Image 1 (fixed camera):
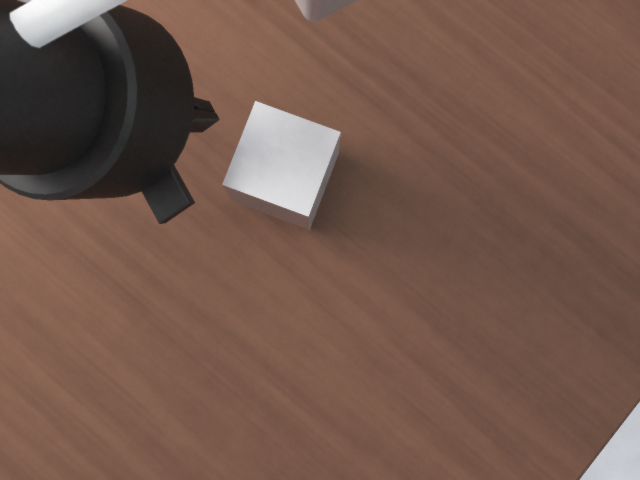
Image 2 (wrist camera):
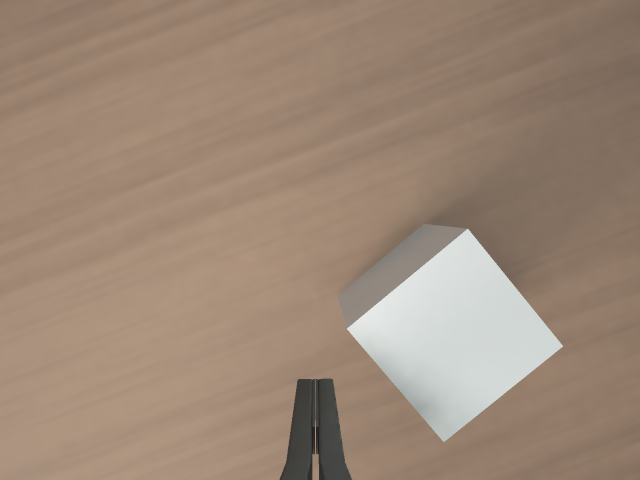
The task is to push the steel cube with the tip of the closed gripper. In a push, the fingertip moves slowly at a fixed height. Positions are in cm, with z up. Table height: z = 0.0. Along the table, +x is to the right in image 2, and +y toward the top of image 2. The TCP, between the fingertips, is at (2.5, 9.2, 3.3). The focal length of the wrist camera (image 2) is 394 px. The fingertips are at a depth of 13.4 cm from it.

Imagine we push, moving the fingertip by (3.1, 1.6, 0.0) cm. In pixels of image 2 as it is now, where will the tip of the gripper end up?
(405, 346)

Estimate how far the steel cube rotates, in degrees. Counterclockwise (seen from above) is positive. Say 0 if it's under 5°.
0
